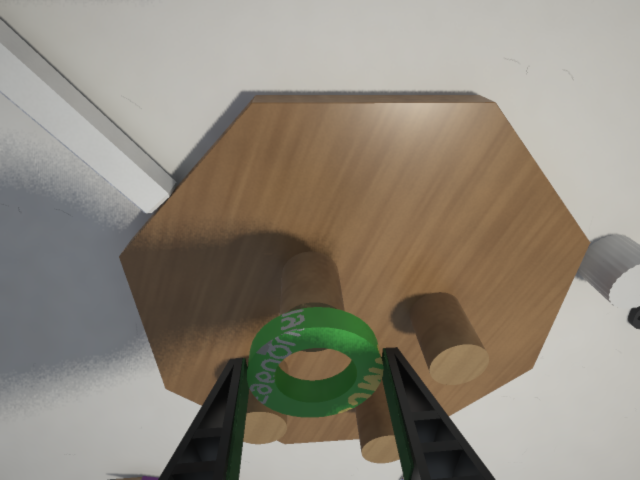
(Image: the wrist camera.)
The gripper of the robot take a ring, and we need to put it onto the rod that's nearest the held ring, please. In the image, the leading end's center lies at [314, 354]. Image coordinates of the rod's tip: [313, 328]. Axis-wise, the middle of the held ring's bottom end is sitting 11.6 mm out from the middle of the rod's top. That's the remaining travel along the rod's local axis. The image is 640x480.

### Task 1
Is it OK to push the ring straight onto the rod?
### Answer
Yes. It's lined up and straight, so guide it straight on.

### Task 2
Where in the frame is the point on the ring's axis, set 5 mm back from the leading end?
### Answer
[315, 368]

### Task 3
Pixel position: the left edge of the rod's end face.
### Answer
[279, 330]

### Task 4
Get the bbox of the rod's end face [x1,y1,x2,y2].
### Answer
[279, 302, 346, 351]

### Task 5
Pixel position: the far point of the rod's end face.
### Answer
[314, 351]

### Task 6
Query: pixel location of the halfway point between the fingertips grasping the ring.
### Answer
[315, 364]

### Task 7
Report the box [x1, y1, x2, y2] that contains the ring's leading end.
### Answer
[250, 306, 377, 395]

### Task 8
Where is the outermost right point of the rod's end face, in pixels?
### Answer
[346, 326]

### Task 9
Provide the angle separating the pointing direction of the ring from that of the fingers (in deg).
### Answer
2.7°

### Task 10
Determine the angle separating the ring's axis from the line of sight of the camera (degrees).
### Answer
48.6°

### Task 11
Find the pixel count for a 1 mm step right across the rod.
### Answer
3.0

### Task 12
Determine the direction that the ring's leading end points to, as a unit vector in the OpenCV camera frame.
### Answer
[-0.08, -0.54, 0.84]

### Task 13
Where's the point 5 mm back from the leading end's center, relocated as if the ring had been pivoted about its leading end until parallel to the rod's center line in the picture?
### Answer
[315, 368]

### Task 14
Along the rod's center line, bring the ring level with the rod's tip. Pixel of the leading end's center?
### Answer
[313, 327]

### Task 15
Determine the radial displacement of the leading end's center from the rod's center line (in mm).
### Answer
0.3 mm
